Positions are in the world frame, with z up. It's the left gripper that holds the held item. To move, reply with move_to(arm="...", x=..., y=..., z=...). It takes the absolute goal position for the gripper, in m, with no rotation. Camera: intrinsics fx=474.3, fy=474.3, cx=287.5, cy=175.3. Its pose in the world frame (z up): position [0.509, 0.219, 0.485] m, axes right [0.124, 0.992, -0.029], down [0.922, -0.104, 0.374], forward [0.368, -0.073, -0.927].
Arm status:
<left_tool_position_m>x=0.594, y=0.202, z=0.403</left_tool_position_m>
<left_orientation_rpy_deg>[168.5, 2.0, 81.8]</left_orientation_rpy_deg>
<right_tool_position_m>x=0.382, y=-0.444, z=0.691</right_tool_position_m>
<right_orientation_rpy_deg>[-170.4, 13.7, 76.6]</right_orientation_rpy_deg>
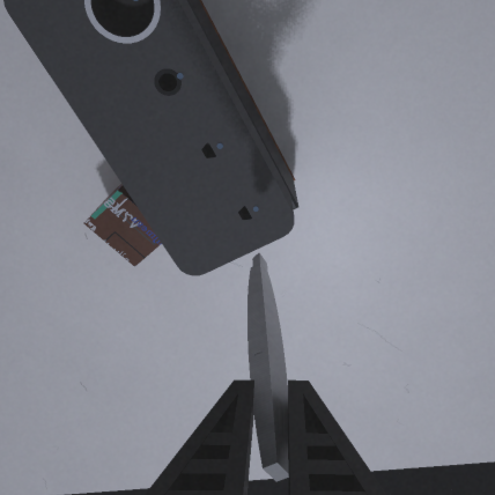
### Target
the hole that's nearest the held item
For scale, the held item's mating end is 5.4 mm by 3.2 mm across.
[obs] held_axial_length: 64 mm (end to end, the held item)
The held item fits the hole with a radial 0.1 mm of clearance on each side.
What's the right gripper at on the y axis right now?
-0.444

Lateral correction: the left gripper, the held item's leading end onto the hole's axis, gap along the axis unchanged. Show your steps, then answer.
Now at x=0.594, y=0.202, z=0.403
Move by x=-0.005, y=-0.004, z=0.000
x: 0.594 - 0.005 = 0.589
y: 0.202 - 0.004 = 0.198
z: 0.403 + 0.000 = 0.403
=> move_to(arm="left", x=0.589, y=0.198, z=0.403)
